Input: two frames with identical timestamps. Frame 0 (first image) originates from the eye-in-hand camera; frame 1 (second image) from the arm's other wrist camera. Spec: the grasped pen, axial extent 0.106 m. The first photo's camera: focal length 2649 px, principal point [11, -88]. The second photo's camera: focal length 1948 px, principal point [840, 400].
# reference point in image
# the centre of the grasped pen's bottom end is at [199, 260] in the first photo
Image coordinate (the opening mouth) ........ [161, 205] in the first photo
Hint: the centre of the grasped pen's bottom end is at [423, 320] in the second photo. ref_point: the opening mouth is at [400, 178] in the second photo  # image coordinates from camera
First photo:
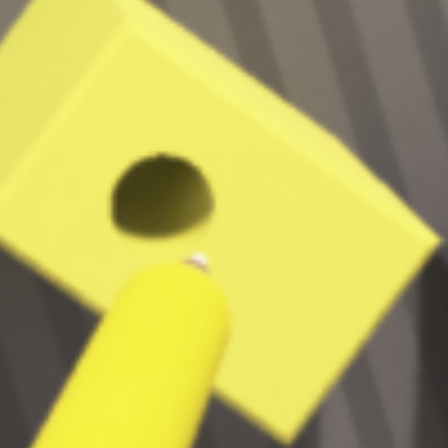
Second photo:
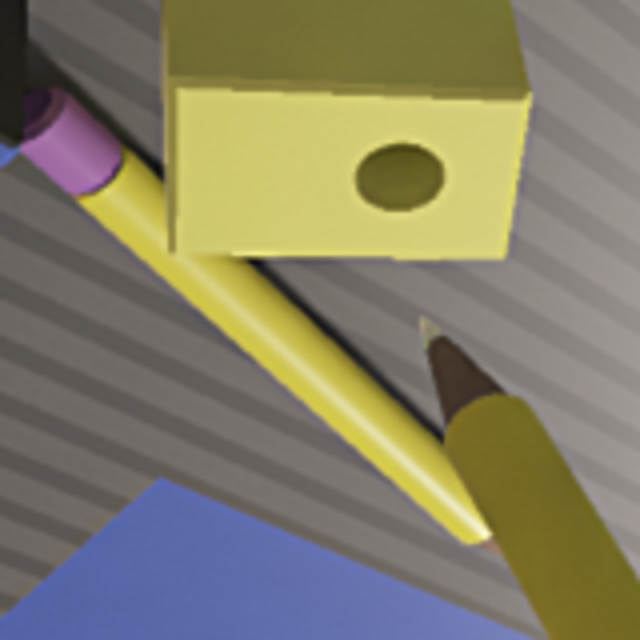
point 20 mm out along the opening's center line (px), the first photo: [202, 268]
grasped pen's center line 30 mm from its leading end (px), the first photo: [144, 381]
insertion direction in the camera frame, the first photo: [-0.09, -0.11, 0.99]
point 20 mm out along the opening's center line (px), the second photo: [423, 329]
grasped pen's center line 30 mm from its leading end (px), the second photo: [554, 541]
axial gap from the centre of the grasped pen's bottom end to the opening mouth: 18.7 mm
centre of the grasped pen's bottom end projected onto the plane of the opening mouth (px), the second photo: [401, 179]
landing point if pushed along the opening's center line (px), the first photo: [161, 202]
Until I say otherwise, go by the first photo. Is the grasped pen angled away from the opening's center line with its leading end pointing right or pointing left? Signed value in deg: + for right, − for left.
15
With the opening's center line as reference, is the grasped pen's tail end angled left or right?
left
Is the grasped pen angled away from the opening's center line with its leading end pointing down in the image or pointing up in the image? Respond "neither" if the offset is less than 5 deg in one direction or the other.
neither
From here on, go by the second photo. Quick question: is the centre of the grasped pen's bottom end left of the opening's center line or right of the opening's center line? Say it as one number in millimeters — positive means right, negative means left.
0.1
